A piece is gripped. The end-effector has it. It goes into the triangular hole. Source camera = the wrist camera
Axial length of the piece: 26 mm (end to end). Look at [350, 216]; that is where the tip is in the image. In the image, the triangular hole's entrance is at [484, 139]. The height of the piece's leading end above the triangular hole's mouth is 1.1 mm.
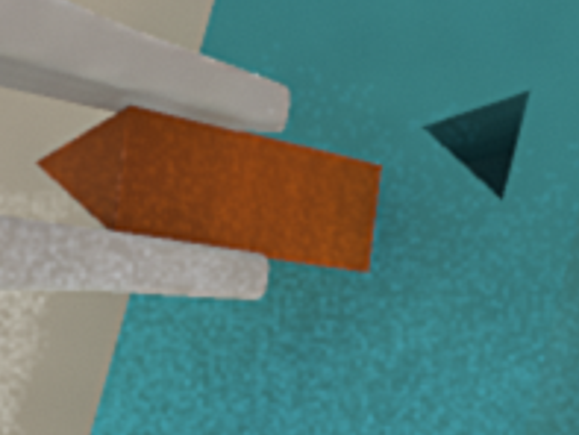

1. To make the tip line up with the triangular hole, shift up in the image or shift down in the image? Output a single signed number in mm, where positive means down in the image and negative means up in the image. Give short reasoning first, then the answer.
Tip at [350, 216], triangular hole at [484, 139]
Gap along the axis ≈ 1.1 mm
Pushed straight in, it lands at [355, 220]
Its miss has a component of 76.4 px down in the image
Scale that way ≈ 13.76 px/mm
Offset = 76.4 / 13.76 = 5.6 mm
Answer: -5.6
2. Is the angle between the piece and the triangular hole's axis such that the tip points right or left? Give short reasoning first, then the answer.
Tip at [350, 216]
20 mm back along its center line: [158, 180]
If it were straight, that would be at [236, 144]
The difference has a component of 81.3 px left
At about 15.96 px/mm, that's 81.3 / 15.96 = 5.1 mm
Its tail end leans asin(5.1 / 20) = 15° that way, so its tip points right
Answer: right
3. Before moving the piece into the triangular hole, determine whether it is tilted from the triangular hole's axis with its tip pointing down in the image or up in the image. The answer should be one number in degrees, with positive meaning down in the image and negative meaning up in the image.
-5
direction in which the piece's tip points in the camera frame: [0.40, 0.09, 0.91]
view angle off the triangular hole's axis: 21°
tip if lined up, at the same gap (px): [480, 135]
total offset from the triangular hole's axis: 10.8 mm
